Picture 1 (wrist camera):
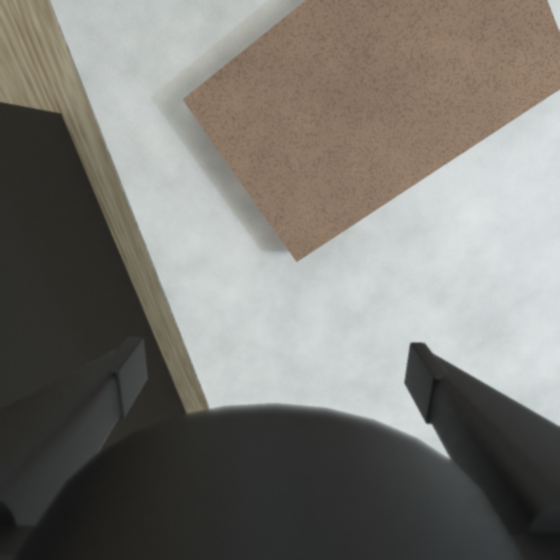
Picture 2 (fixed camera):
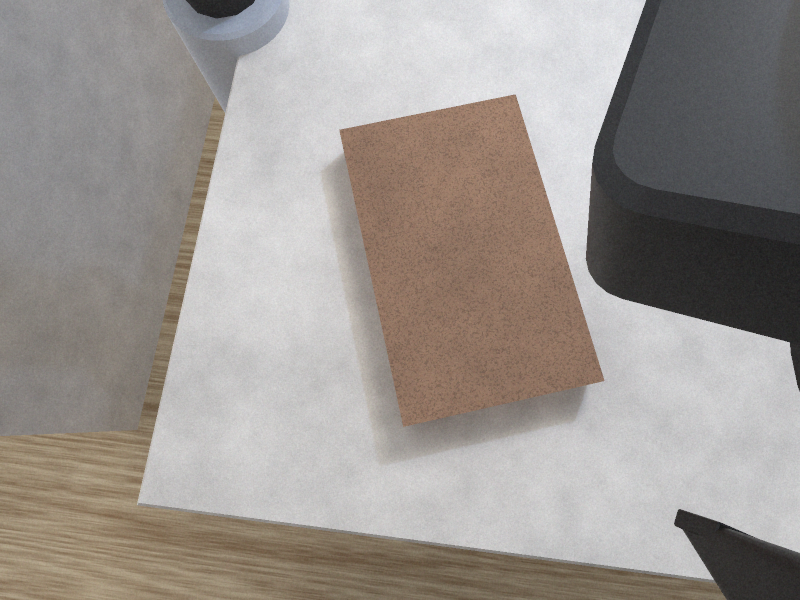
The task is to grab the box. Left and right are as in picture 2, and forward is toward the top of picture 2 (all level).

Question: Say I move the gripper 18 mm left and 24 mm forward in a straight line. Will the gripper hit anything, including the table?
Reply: No
